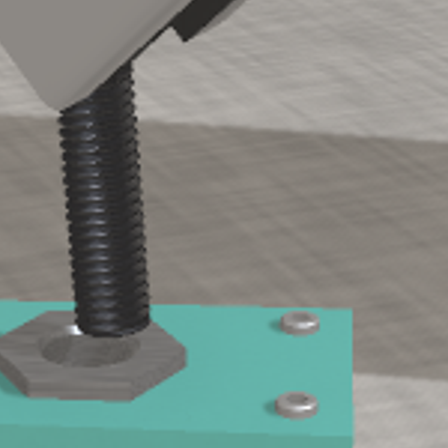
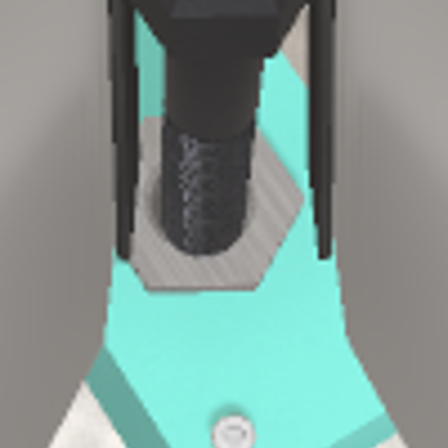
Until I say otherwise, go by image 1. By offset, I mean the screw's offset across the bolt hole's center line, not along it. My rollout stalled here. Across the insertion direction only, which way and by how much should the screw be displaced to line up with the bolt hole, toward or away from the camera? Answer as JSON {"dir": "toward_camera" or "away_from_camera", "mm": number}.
{"dir": "away_from_camera", "mm": 2.0}
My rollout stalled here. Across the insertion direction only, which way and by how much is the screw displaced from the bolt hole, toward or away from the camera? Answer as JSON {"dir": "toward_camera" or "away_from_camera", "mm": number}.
{"dir": "toward_camera", "mm": 2.0}
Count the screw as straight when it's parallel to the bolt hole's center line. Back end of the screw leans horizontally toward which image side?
Left
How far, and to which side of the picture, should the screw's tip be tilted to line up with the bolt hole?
3.9° to the left
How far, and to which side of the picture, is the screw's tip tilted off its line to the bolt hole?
3.9° to the right
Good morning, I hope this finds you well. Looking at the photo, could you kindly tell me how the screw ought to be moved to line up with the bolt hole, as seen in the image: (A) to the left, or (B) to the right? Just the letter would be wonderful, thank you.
A
